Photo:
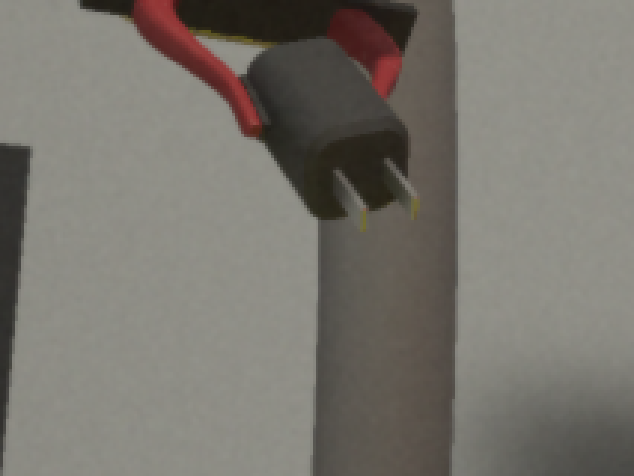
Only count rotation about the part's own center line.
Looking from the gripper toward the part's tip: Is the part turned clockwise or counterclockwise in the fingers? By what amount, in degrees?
clockwise, 18°
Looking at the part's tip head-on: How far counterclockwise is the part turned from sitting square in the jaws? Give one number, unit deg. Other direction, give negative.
18
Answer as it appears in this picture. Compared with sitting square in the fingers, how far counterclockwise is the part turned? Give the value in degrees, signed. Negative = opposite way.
18
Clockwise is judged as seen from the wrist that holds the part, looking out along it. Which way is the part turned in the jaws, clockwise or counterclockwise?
clockwise
